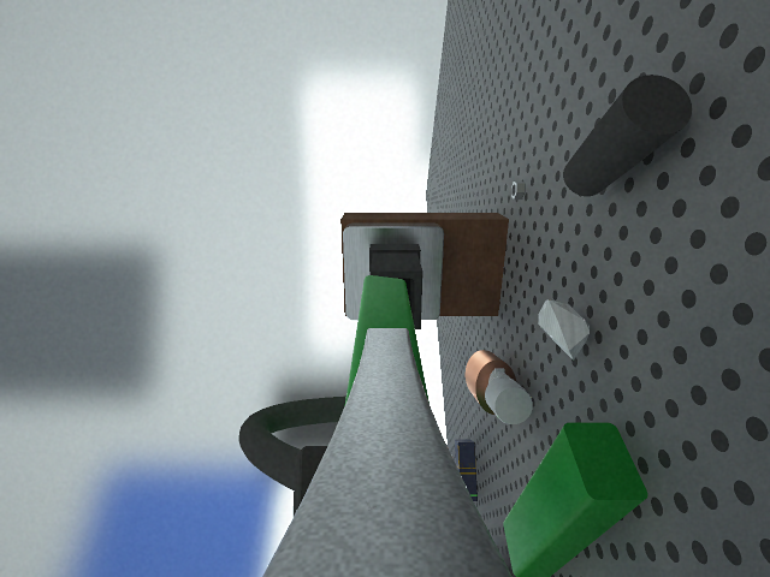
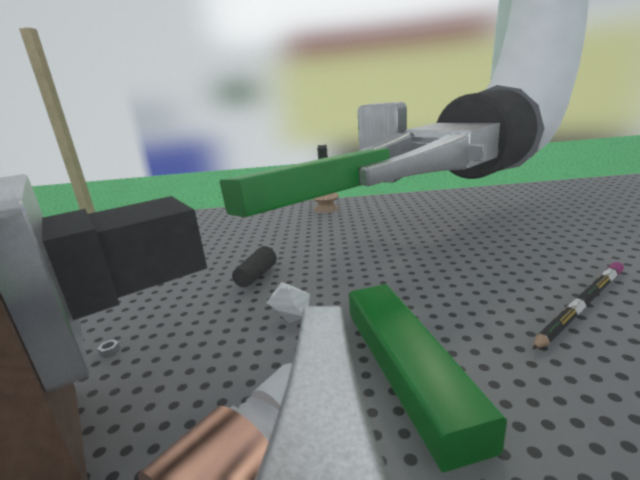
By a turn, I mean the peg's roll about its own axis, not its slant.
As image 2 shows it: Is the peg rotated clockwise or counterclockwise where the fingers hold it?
counterclockwise
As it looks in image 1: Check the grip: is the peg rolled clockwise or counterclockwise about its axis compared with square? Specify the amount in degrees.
clockwise, 7°
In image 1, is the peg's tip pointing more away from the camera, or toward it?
away
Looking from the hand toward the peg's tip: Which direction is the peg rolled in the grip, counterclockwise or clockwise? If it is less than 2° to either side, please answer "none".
clockwise
